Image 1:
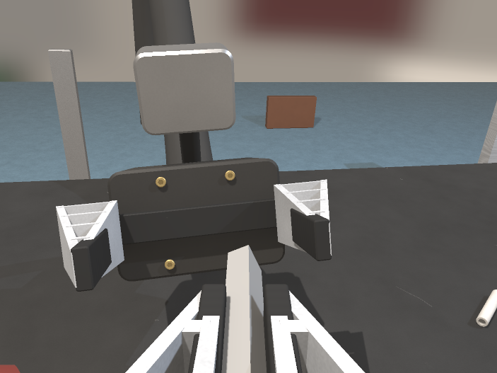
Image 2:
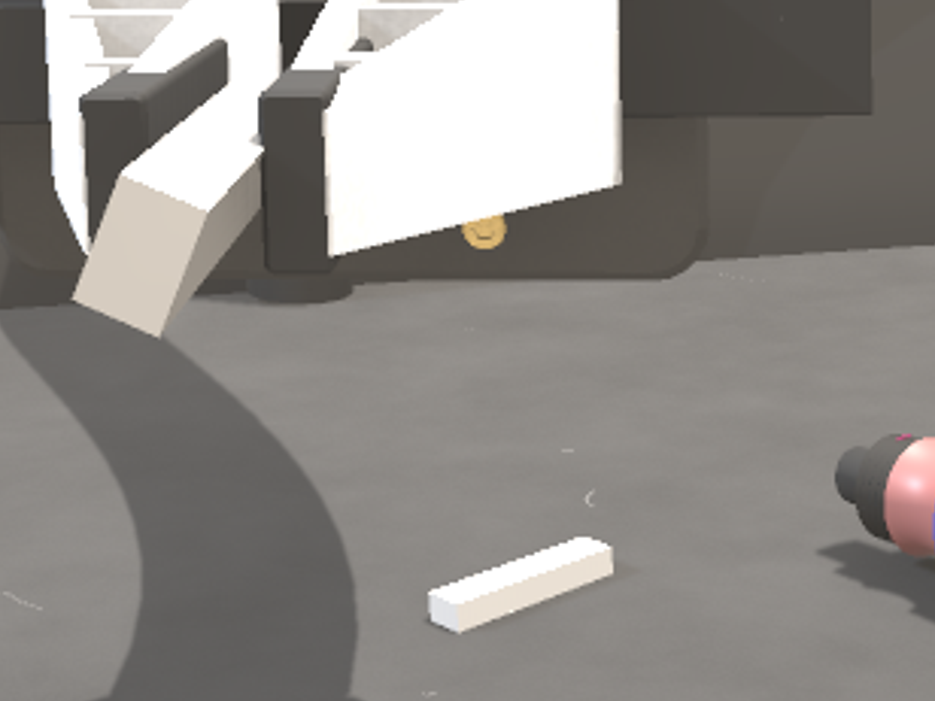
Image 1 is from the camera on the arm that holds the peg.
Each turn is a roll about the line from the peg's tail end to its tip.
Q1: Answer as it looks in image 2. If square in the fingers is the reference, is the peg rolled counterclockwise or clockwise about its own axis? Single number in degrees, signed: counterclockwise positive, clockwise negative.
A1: -24
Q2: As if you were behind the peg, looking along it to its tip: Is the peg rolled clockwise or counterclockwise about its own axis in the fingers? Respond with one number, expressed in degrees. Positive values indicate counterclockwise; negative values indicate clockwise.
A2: 24
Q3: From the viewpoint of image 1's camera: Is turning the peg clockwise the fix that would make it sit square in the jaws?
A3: Yes
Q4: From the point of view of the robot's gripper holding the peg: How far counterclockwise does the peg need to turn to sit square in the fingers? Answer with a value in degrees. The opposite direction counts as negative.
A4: -24
